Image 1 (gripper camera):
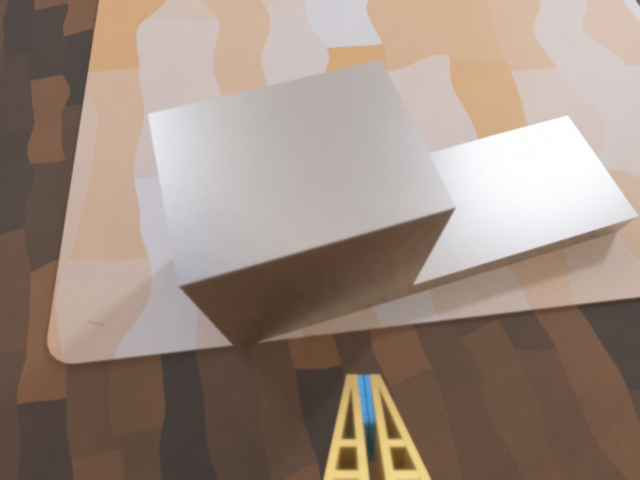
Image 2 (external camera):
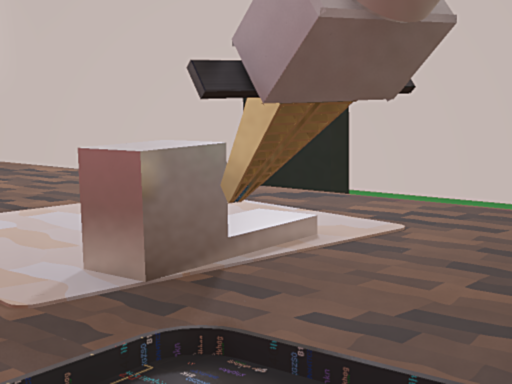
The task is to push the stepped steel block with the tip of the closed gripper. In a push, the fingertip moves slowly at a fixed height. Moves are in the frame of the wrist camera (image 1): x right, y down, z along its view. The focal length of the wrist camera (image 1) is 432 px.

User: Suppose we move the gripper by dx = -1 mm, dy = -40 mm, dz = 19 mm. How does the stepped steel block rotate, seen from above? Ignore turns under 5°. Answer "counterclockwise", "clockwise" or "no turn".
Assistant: no turn
